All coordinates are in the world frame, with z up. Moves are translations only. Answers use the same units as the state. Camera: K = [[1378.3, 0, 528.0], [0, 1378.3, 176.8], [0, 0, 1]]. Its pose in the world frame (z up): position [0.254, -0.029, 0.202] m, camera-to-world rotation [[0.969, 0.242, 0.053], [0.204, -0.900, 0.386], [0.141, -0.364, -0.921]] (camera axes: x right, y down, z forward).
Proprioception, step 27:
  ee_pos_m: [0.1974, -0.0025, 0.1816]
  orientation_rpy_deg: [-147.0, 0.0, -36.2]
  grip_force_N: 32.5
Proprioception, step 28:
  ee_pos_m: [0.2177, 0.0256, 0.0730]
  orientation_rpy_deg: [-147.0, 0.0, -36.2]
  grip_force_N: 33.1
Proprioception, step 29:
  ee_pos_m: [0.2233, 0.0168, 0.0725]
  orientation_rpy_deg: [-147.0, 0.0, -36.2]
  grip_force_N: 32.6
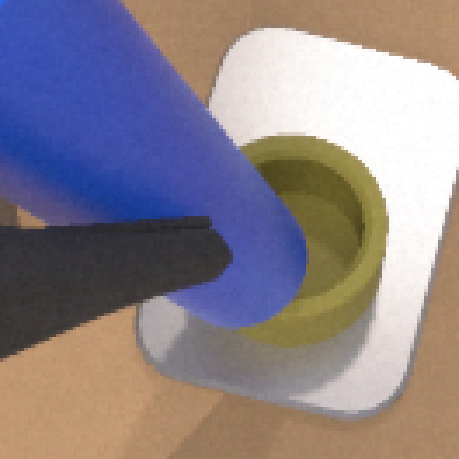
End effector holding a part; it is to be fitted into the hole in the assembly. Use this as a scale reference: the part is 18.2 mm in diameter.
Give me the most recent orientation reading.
[-147.0, 0.0, -36.2]

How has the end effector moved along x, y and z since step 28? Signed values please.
[0.0056, -0.0088, -0.0005]

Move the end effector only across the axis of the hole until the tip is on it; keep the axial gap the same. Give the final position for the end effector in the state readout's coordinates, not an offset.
[0.2279, 0.0254, 0.0725]
